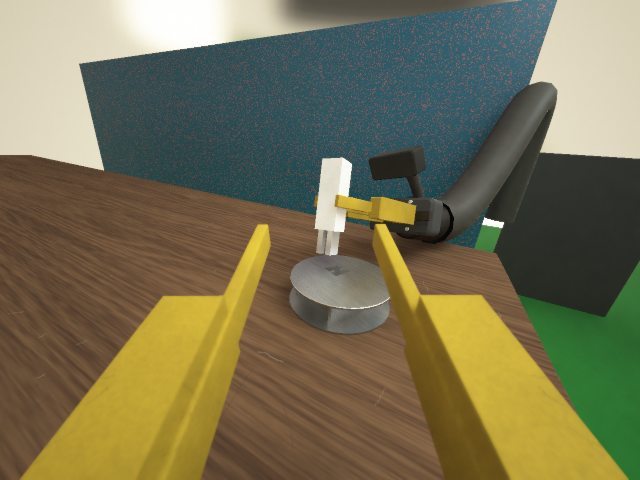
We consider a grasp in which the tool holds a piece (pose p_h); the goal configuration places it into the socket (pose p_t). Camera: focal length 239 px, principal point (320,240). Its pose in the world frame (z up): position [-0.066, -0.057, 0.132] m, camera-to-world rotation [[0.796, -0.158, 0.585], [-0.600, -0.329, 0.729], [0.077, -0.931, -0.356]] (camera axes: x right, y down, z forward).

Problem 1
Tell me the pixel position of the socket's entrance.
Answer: (337,269)

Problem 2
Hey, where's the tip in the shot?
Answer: (326,253)

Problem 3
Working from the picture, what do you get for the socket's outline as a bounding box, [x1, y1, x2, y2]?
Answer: [324, 264, 349, 275]

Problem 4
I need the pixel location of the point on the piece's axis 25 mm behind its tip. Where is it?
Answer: (329,228)

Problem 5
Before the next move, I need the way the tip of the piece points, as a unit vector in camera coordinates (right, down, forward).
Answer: [-0.11, 0.99, 0.06]

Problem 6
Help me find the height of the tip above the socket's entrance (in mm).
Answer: 10.6

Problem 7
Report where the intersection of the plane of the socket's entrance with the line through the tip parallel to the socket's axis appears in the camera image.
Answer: (325,263)

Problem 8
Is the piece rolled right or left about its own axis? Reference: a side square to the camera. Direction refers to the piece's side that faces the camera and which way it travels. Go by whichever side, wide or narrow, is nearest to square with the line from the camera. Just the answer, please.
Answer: left

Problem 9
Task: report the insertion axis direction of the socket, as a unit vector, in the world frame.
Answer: [0.00, 0.00, -1.00]

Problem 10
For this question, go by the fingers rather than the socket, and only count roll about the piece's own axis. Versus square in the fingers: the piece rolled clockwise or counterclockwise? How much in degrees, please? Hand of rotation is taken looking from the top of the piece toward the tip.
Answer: Hard to tell from this view: somewhere between 16° counterclockwise and 46° counterclockwise. A closer look or another angle would help.

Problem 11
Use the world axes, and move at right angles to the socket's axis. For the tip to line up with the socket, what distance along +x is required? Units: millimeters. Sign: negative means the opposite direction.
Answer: 1.1

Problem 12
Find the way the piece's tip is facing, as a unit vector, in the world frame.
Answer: [-0.21, -0.21, -0.95]

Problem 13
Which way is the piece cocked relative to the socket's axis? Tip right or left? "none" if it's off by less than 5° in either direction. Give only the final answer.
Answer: none

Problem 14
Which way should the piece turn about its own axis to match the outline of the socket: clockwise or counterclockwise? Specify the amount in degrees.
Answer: Hard to tell from this view: probably between 39° clockwise and 9° clockwise. A closer look or another angle would help.

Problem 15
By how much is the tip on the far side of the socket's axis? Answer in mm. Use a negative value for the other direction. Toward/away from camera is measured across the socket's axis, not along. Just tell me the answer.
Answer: 11.1

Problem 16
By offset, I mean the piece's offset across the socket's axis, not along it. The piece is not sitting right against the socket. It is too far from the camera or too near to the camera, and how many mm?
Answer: Too far from the camera, by 11.1 mm.

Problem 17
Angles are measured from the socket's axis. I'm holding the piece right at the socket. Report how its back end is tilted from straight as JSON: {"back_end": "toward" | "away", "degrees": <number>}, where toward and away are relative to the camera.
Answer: {"back_end": "away", "degrees": 17}

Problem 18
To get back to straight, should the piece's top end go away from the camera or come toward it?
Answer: Toward

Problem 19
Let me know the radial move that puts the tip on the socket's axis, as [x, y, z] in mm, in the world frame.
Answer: [1.1, -16.0, 0.0]
